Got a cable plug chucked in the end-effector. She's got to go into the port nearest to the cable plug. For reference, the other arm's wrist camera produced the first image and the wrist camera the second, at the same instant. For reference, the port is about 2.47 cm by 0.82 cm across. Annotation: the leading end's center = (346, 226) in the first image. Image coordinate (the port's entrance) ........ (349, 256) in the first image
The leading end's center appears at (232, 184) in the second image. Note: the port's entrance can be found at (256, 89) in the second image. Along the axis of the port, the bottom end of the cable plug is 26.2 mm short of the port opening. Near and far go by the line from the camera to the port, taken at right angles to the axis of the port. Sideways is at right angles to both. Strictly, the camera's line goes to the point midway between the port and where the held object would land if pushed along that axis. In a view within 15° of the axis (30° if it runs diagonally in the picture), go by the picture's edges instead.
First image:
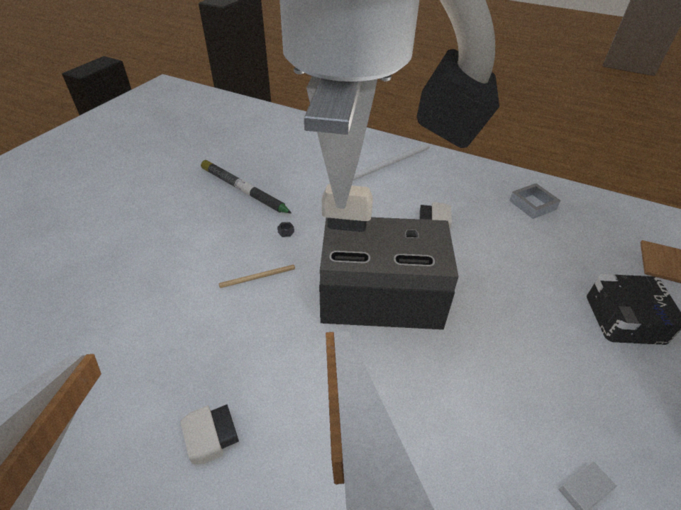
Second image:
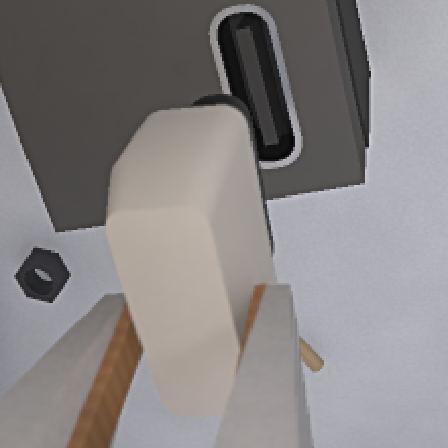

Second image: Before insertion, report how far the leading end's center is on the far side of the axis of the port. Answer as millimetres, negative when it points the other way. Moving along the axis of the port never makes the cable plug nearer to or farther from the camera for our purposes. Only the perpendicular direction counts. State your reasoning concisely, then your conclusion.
The second image: leading end at (232, 184), port at (256, 89)
The first image: leading end at (346, 226), port at (349, 256)
Let g be the gap along the axis, d the offset away from the second image's camera, and s the offset to the right in the second image
s ≈ 1.6 mm
In the second image it looks 11.9 mm out along the axis: 0.38 g + 0.93 d - 0.02 s = 11.9
In the first image it looks 18.6 mm out along the axis: 0.71 g + 0.39 d - 0.58 s = 18.6
Solving: g = 26.4 mm, d = 2.1 mm
Answer: 2.1
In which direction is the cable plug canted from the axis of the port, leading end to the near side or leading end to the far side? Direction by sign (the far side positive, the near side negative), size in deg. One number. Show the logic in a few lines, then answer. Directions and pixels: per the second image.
Leading end at (232, 184)
20 mm back along its center line: (199, 277)
If it were straight, that would be at (201, 275)
The difference has a component of 2.8 px to the far side
At about 7.86 px/mm, that's 2.8 / 7.86 = 0.4 mm
Its rear end leans asin(0.4 / 20) = 1° that way, so its leading end points to the near side
Answer: -1
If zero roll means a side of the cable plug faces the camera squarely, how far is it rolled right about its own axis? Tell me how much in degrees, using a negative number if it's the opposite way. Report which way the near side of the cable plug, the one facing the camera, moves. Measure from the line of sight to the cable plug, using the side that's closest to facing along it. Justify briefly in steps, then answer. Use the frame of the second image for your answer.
Across its leading end, its midline runs from (203, 186) to (262, 182)
Square to the camera, that would run from (204, 173) to (261, 195)
So it's rolled about 28° left
Answer: -28
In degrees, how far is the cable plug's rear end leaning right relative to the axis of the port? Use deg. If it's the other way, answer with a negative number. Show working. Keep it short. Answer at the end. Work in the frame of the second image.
Leading end at (232, 184)
20 mm back along its center line: (199, 277)
If it were straight, that would be at (201, 275)
The difference has a component of 1.7 px left
At about 9.81 px/mm, that's 1.7 / 9.81 = 0.2 mm
Its rear end leans asin(0.2 / 20) = 1° that way, so its leading end points right
Answer: -1
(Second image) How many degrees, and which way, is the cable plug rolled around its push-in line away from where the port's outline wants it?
5° clockwise.
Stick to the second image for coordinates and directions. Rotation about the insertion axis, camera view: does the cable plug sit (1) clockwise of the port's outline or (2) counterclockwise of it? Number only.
1
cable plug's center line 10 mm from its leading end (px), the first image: (347, 214)
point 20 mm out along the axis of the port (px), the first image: (350, 234)
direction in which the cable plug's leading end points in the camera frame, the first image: [-0.01, 0.73, 0.69]
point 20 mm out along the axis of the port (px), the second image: (234, 143)
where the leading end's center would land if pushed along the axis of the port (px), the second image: (261, 105)
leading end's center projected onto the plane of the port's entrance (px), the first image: (345, 256)
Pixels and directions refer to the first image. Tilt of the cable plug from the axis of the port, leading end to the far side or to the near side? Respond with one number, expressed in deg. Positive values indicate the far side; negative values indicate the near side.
-1
